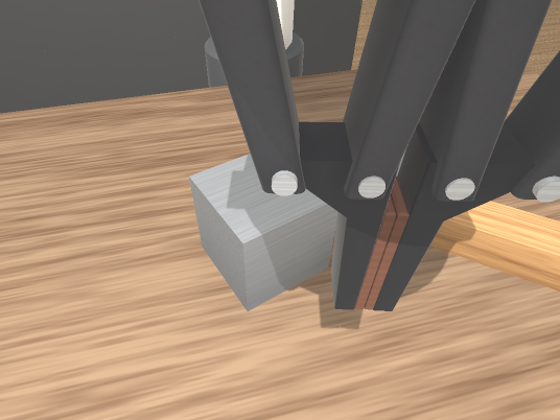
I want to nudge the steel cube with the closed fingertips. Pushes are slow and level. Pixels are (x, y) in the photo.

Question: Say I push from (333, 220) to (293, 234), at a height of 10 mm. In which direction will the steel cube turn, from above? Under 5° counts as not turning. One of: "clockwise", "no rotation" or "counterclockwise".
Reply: no rotation
